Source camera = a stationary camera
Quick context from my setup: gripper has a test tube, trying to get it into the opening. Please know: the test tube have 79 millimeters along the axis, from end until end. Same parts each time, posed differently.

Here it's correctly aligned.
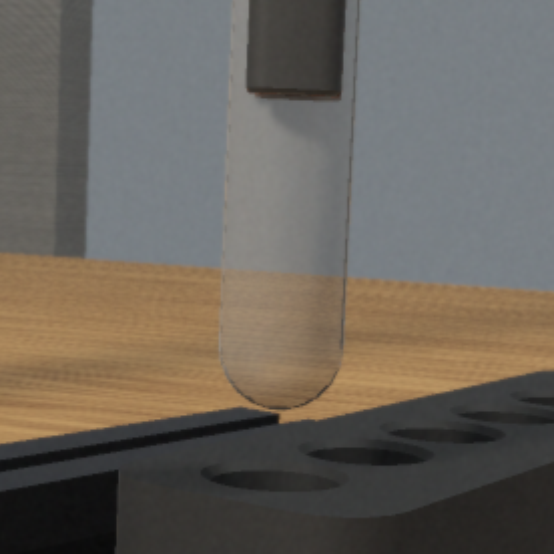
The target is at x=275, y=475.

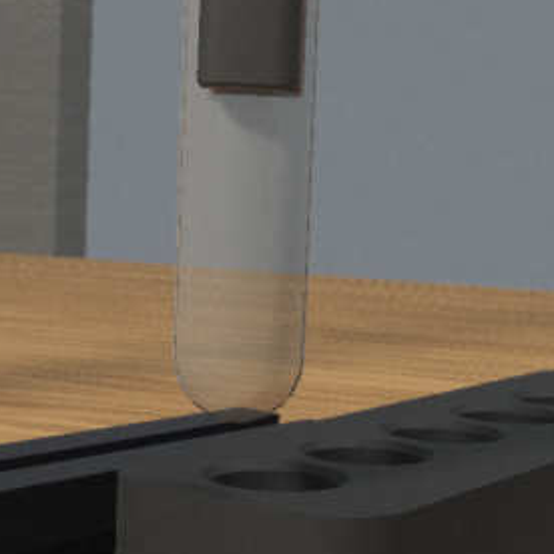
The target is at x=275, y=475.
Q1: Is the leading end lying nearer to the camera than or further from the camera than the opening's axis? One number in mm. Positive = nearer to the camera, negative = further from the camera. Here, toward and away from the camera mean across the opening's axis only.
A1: 12.8

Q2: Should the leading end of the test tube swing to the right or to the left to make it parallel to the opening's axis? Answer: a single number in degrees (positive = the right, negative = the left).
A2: 0
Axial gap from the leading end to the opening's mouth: 10.8 mm

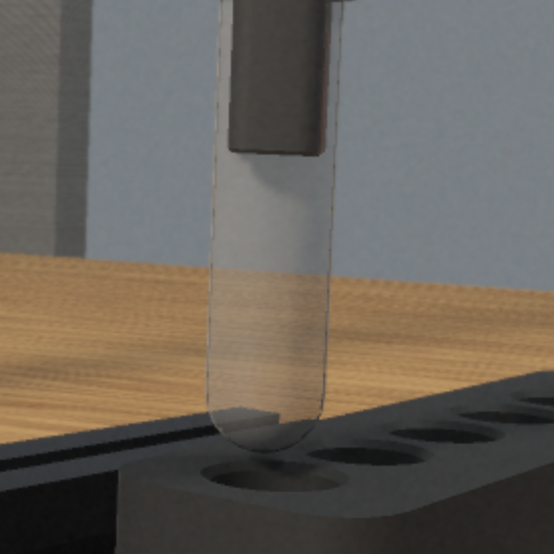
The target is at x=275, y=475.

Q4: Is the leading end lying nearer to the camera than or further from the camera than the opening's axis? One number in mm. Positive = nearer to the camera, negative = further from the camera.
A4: -8.6

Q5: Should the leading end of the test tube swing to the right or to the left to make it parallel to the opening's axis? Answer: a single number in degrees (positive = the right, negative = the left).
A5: 0
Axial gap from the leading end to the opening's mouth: 2.1 mm

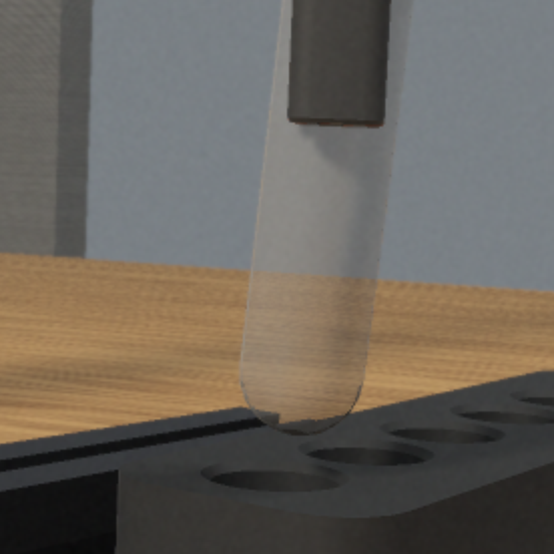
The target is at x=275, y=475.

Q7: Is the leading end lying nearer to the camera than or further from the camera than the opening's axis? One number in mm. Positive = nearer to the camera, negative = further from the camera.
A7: 0.0

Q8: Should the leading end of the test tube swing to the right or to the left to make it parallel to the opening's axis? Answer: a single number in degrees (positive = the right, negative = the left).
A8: 4
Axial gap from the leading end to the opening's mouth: 7.0 mm

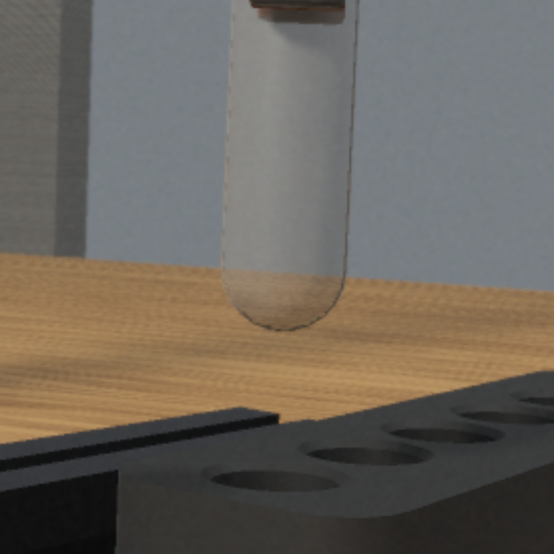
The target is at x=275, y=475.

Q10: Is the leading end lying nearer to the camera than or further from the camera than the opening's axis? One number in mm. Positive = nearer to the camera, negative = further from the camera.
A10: 2.1

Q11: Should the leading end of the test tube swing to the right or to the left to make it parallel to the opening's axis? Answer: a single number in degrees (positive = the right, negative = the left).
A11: 0
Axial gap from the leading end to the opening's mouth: 23.2 mm

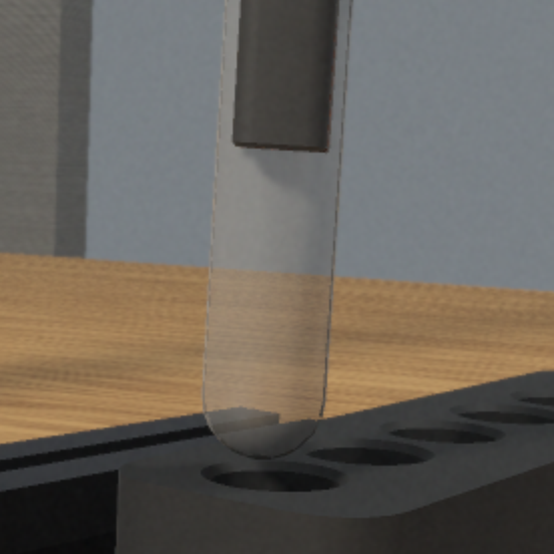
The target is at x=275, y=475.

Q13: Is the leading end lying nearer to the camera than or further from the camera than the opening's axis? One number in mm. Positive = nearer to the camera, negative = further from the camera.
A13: -0.3

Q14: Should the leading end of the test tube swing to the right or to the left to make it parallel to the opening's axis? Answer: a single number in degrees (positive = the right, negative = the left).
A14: 1
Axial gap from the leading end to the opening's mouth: 2.7 mm

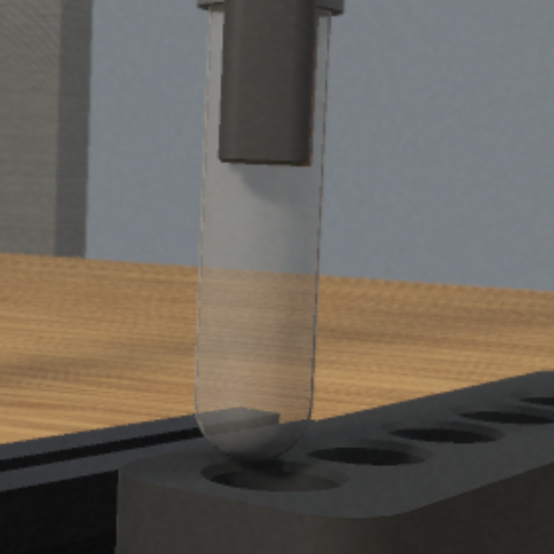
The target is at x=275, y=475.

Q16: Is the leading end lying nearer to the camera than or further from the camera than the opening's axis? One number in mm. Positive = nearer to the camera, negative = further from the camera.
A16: -10.4

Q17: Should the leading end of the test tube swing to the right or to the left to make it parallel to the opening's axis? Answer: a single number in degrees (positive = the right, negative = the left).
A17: 0
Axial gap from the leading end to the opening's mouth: 0.2 mm

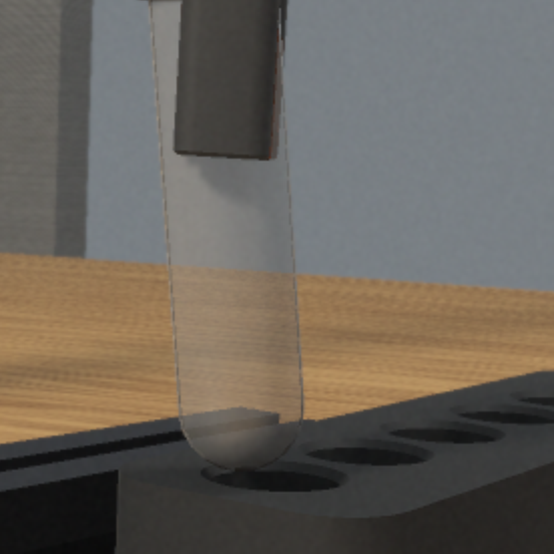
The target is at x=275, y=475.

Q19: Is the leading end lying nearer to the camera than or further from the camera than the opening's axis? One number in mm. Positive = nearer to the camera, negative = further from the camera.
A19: 3.5

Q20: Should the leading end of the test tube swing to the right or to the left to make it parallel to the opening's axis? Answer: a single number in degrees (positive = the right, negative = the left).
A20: -6
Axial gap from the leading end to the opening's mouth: 1.5 mm
